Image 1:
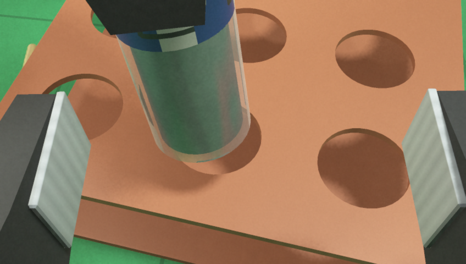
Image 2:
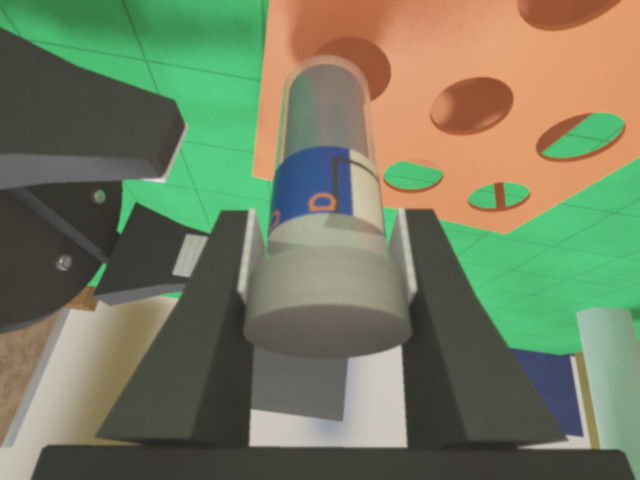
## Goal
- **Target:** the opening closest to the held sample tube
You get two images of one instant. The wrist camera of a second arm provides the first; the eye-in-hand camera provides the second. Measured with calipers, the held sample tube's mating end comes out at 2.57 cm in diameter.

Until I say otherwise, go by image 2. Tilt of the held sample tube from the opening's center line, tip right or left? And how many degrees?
Left, 6.0 deg
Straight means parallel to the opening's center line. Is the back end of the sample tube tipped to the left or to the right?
right
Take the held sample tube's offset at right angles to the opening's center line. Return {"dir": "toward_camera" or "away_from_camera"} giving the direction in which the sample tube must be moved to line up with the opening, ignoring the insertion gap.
{"dir": "away_from_camera"}
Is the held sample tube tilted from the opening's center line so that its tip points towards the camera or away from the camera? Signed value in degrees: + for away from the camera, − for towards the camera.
+8.6
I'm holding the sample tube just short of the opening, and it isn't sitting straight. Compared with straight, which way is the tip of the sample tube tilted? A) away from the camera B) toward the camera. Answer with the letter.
A
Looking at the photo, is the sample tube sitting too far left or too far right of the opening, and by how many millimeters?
Too far left, 6.6 mm
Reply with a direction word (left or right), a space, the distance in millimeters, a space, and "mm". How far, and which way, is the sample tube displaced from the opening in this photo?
left 6.6 mm
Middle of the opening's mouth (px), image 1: x=216, y=135
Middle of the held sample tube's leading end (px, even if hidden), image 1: x=202, y=126
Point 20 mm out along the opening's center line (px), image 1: x=216, y=91
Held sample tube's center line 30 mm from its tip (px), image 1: x=179, y=34
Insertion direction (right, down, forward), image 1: [-0.02, 0.57, 0.82]
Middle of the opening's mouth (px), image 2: x=349, y=75
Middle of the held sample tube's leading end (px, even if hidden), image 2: x=325, y=95
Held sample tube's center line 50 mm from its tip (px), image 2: x=326, y=235
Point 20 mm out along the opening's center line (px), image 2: x=344, y=122
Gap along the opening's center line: 13.5 mm
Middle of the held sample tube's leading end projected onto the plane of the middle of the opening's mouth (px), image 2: x=330, y=63
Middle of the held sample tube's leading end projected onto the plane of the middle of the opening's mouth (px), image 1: x=203, y=153
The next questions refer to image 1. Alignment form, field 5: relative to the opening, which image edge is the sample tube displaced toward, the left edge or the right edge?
Left edge
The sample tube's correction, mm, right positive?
3.9 mm
